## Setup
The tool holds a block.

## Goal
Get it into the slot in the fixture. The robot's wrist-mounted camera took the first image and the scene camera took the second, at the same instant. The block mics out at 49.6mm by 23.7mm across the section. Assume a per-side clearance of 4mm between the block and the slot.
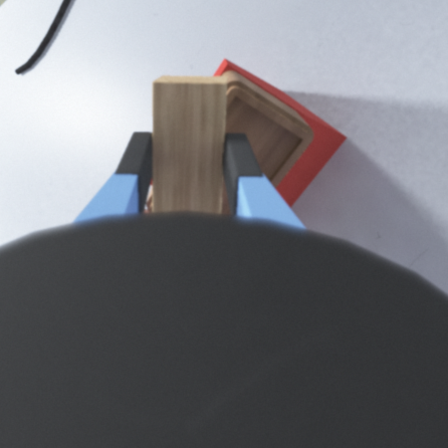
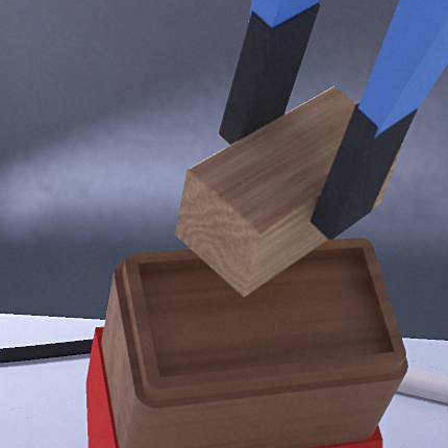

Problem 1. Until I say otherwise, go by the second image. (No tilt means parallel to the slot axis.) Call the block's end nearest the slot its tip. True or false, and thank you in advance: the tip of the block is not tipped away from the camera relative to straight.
True
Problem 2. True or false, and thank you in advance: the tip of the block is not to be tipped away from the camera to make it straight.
False
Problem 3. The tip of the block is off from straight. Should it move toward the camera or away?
away
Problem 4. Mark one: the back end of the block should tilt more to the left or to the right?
right
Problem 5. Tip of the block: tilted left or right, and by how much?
Right by 2°
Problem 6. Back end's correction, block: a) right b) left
a
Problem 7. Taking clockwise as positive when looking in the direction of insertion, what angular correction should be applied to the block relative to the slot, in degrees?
32°
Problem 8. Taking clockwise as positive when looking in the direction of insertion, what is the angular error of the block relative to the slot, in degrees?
-32°
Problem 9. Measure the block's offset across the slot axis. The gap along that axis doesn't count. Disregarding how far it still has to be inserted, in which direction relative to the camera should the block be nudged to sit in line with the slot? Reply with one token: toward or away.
toward
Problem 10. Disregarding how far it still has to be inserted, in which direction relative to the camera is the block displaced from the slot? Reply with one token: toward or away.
away
